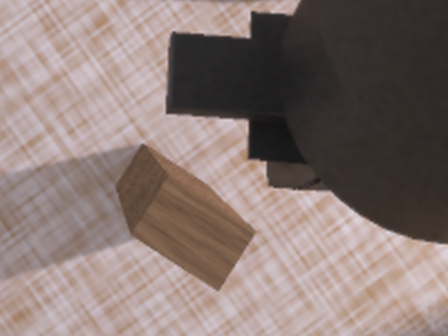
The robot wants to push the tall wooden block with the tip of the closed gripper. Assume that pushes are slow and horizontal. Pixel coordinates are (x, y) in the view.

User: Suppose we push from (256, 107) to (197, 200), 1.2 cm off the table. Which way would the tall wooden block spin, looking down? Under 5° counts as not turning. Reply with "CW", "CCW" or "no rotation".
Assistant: CW
